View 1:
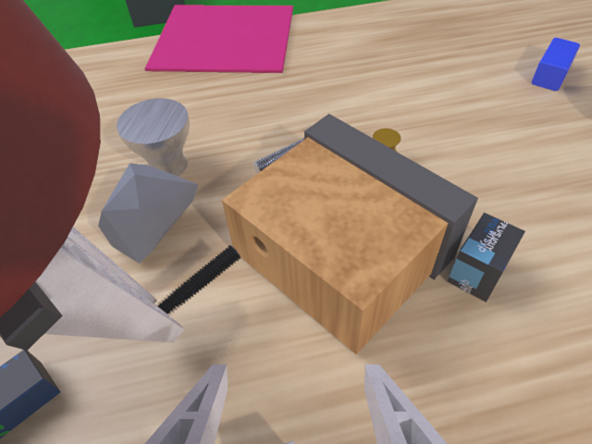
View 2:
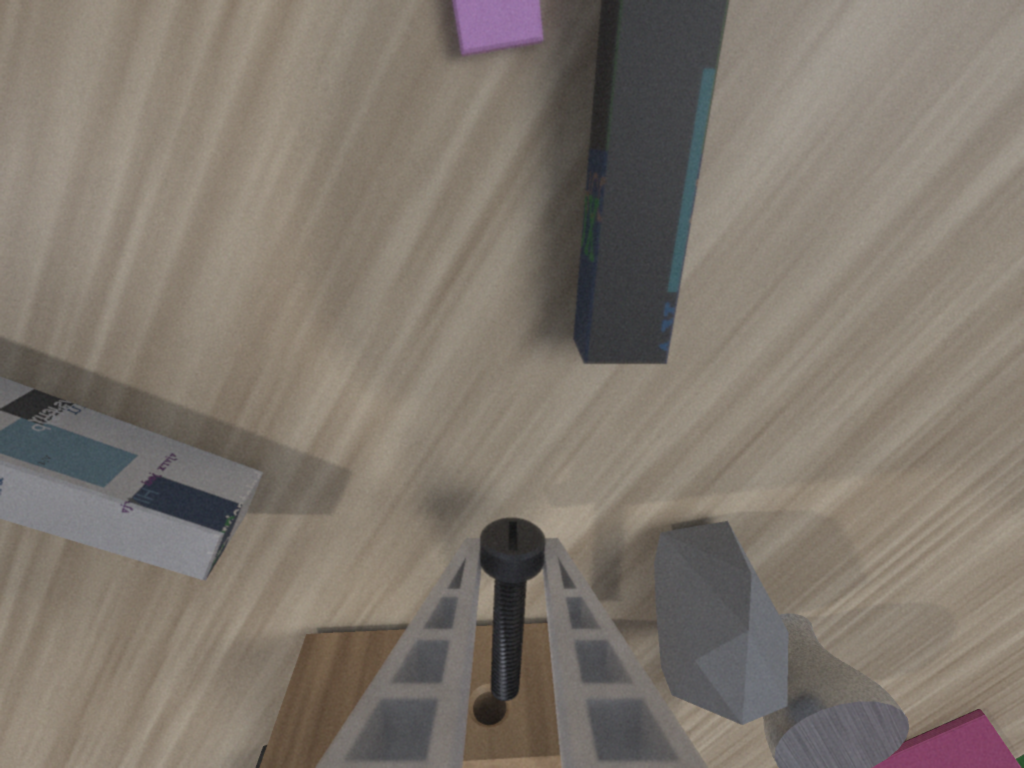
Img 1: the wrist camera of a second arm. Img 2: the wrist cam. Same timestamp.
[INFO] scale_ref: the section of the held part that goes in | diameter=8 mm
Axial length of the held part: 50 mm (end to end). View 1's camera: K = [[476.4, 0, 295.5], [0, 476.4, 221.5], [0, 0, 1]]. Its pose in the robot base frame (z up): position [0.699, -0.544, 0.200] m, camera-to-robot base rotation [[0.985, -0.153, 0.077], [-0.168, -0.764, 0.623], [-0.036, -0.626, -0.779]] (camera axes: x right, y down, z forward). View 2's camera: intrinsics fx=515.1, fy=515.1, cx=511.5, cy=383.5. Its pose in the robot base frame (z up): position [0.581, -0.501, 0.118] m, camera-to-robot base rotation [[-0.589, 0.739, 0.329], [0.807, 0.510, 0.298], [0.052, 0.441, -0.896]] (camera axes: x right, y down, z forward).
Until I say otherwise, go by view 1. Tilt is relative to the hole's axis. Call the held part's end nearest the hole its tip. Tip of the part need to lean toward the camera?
No

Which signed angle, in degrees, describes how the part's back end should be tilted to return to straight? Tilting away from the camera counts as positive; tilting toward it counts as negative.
-5°

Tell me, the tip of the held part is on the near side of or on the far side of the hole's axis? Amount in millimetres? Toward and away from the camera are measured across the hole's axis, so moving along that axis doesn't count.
Far side, 0.5 mm

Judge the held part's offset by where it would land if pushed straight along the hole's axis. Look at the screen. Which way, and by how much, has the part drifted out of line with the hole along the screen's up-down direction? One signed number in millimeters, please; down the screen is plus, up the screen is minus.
-4.7 mm
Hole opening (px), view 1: [259, 246]
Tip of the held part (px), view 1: [235, 251]
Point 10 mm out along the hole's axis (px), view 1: [242, 259]
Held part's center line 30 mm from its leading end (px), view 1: [179, 296]
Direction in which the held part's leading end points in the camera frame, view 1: [0.72, -0.60, 0.35]
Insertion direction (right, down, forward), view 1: [0.70, -0.57, 0.43]
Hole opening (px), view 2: [489, 704]
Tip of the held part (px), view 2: [504, 688]
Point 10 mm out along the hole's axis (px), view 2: [488, 681]
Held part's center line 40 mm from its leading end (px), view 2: [511, 568]
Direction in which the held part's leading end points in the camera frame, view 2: [-0.04, 0.93, 0.37]
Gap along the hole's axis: 10.1 mm
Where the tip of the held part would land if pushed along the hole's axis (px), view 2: [505, 711]
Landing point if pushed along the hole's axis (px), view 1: [252, 238]
